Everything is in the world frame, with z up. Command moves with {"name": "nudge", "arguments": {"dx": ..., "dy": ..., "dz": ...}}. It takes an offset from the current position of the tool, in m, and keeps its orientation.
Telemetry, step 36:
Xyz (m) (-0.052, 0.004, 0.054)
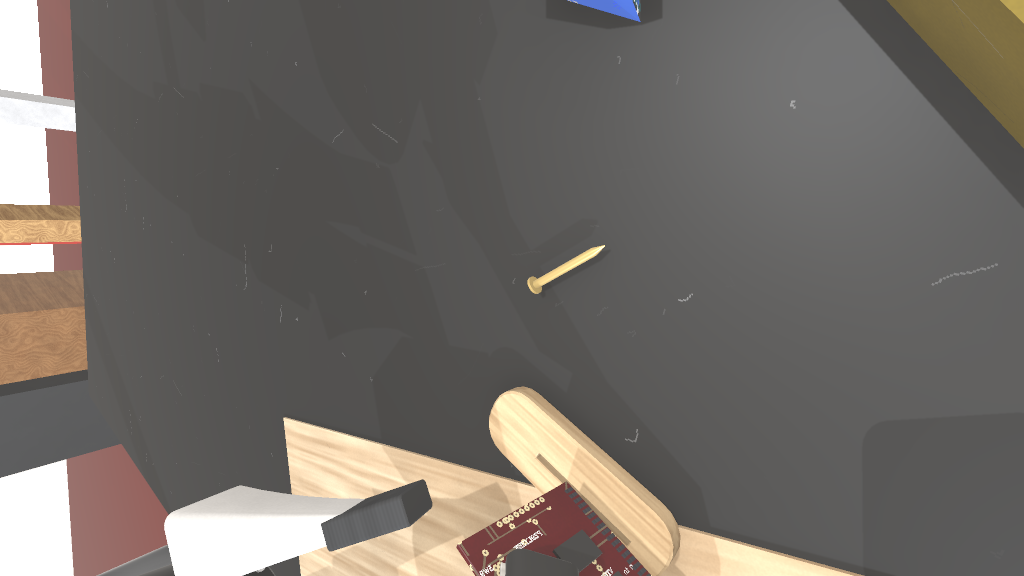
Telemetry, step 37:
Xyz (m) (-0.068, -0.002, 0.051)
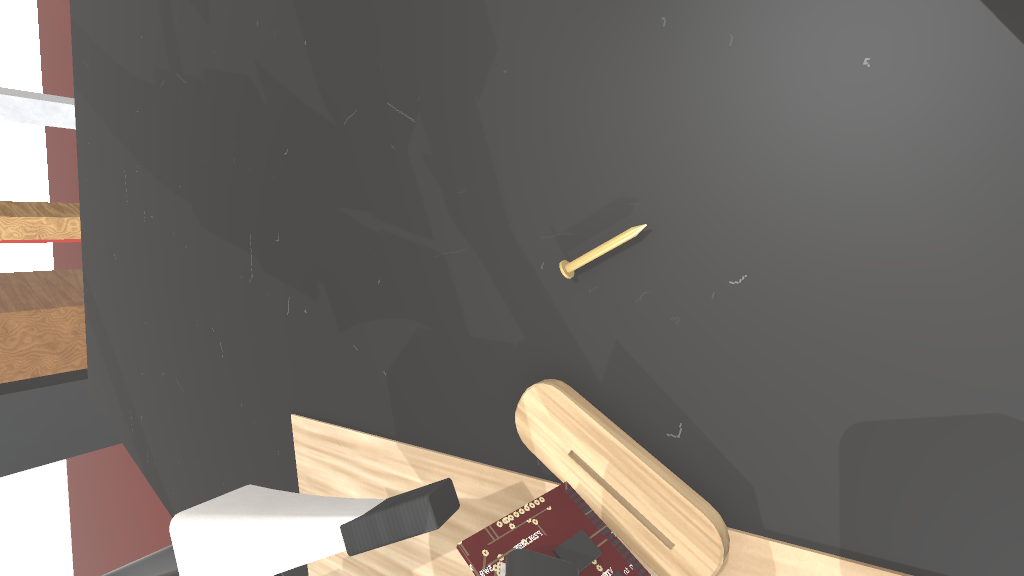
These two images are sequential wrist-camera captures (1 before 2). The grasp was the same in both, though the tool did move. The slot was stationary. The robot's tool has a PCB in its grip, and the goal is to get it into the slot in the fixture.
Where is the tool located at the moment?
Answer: (-0.068, -0.002, 0.051)
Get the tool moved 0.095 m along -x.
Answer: {"name": "nudge", "arguments": {"dx": -0.095, "dy": 0.000, "dz": 0.000}}
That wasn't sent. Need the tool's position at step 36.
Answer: (-0.052, 0.004, 0.054)
